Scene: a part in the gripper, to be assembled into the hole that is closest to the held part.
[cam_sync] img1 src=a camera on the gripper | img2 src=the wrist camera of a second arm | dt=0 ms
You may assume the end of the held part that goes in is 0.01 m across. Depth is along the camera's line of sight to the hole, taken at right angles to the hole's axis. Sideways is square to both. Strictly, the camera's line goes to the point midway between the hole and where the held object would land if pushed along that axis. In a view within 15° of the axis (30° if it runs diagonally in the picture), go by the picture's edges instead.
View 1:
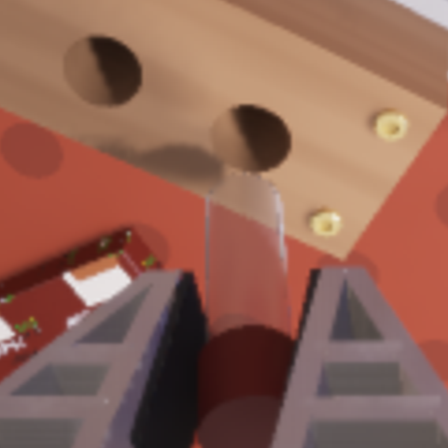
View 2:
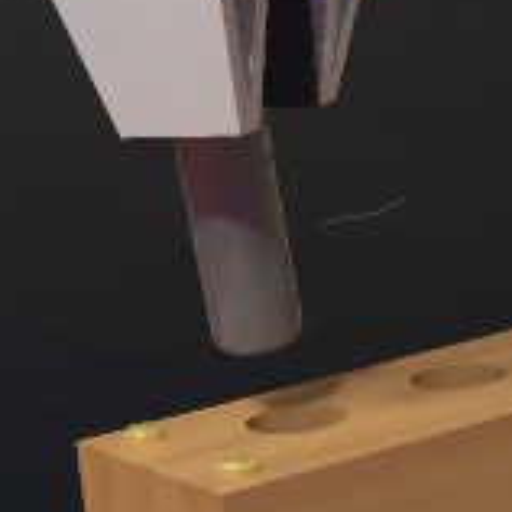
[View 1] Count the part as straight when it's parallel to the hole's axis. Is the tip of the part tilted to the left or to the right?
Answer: The tip is tilted to the left.
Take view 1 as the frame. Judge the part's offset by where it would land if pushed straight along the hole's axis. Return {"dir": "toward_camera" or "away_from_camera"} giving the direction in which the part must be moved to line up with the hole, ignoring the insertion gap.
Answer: {"dir": "toward_camera"}
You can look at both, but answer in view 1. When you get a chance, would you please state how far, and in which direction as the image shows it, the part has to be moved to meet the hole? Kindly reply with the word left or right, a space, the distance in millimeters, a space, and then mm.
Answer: left 1.4 mm
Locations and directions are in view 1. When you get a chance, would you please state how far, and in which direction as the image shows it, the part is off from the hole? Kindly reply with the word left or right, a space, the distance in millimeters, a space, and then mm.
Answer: right 1.4 mm
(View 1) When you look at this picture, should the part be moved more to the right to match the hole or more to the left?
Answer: left
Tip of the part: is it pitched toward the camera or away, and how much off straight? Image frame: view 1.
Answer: Away, 5.0°
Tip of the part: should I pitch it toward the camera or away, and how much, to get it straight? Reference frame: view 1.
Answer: Toward, 5.0°
